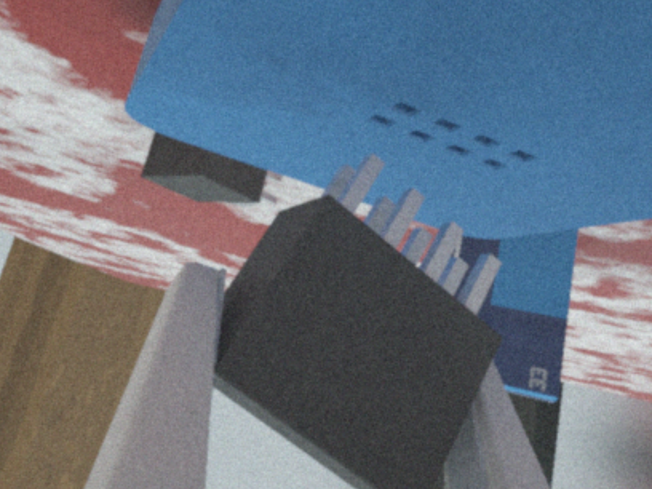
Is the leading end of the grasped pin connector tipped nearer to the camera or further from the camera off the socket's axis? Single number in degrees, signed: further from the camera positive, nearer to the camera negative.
+12

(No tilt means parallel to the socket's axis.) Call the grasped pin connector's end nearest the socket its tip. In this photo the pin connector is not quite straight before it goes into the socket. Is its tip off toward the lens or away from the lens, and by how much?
Away from the lens, 12°

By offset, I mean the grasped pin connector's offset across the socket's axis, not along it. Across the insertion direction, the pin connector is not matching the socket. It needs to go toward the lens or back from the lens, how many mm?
Back from the lens, 11.5 mm.

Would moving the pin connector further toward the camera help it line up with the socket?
No

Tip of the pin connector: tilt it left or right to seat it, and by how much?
Left by 17°

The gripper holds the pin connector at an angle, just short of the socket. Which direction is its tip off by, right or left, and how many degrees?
Right, 17 degrees

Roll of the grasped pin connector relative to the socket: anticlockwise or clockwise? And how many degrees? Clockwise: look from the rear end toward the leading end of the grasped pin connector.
Clockwise, 1°

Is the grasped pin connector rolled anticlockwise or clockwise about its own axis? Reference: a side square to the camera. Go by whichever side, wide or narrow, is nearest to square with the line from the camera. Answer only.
Clockwise
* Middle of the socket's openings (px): [451, 138]
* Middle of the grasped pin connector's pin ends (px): [419, 213]
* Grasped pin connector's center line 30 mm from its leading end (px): [320, 387]
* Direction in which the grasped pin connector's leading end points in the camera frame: [0.52, -0.75, 0.40]

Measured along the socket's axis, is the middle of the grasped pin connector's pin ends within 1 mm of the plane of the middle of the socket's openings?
No
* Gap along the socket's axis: 17.4 mm
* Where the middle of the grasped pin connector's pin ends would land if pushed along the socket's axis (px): [438, 110]
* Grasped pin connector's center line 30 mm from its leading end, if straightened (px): [380, 417]
